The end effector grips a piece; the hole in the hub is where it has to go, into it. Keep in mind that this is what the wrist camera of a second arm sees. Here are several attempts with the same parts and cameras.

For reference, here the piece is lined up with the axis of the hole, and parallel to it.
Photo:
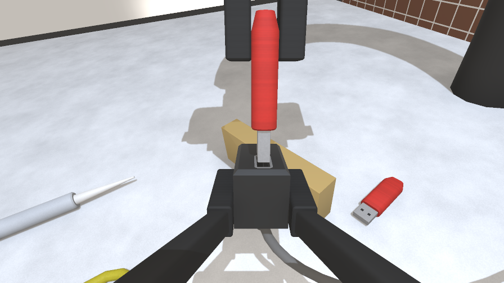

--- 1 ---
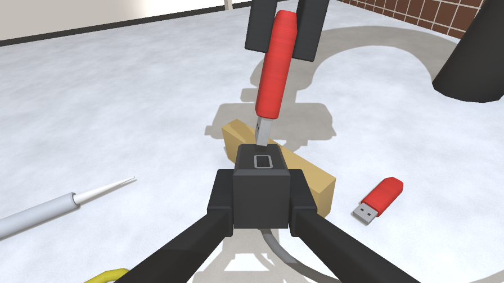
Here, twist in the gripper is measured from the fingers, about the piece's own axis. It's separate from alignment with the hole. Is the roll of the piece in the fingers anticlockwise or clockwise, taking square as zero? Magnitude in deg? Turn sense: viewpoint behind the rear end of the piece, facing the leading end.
0.0°

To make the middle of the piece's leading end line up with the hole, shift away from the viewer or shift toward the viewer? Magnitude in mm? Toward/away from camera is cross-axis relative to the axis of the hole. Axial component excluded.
12.9 mm toward

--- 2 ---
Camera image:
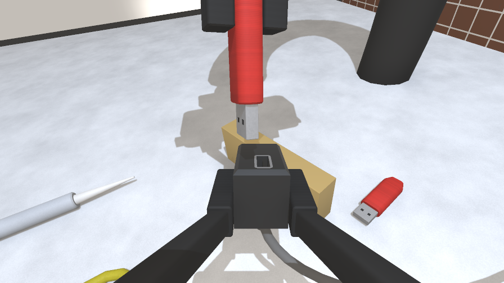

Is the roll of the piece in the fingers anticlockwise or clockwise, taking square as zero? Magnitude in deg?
0.0°

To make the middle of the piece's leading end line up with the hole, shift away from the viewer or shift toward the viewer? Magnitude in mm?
3.3 mm away

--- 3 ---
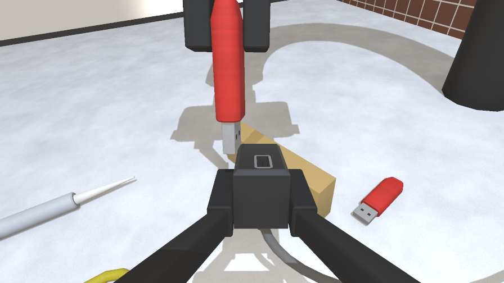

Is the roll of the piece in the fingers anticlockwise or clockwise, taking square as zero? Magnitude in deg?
7.8° clockwise

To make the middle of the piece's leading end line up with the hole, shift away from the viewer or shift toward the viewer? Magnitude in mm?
0.4 mm toward

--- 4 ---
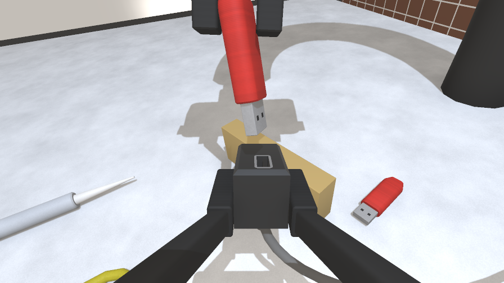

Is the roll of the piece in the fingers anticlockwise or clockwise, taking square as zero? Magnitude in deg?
20.8° clockwise

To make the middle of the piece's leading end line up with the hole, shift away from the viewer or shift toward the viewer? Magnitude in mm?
2.3 mm toward

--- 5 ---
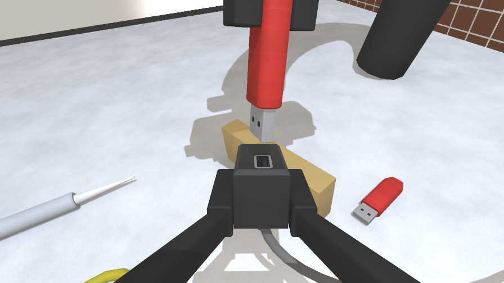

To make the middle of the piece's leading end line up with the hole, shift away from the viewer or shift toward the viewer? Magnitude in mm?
3.5 mm away

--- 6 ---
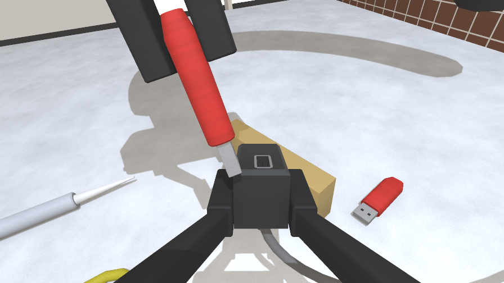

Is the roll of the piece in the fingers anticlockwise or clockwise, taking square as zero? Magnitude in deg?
9.3° anticlockwise

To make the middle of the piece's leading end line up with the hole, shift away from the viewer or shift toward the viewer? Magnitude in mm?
9.5 mm away
